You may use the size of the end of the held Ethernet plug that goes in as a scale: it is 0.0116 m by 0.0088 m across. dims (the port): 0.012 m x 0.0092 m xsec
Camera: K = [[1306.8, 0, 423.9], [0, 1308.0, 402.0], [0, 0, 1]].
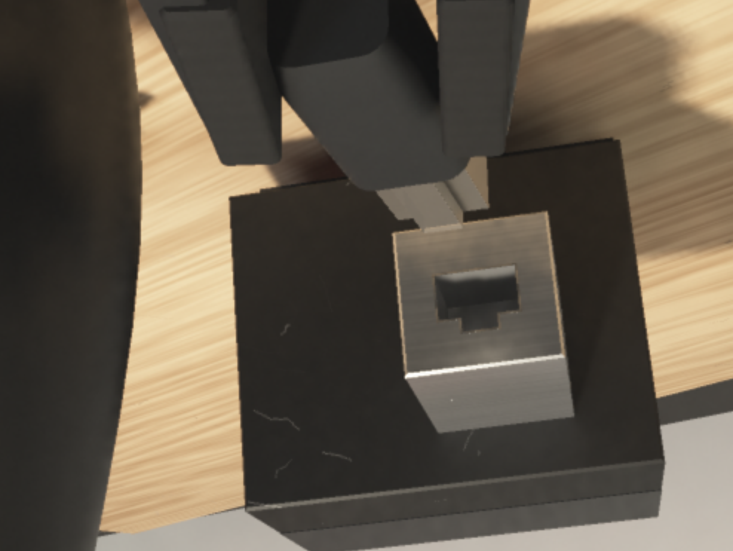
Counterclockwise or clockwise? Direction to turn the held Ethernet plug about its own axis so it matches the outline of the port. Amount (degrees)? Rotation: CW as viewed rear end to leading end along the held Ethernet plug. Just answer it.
3.5° counterclockwise

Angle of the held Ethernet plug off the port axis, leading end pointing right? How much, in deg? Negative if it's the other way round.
7.0

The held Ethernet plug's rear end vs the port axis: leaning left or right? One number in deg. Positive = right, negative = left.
-7.0

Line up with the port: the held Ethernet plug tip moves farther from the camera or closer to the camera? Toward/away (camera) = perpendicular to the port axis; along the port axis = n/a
Closer

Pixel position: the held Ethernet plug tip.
x=442, y=190

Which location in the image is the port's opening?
x=476, y=292

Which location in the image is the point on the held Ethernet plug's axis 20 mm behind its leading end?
x=396, y=121

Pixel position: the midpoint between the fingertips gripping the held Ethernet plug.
x=361, y=76

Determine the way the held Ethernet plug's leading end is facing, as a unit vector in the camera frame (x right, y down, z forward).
[0.27, 0.23, 0.94]

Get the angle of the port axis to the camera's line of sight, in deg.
20.3

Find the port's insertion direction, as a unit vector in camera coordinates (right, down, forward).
[0.15, 0.25, 0.96]

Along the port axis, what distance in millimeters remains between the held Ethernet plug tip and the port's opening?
30.4 mm

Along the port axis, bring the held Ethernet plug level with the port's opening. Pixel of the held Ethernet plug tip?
x=470, y=274
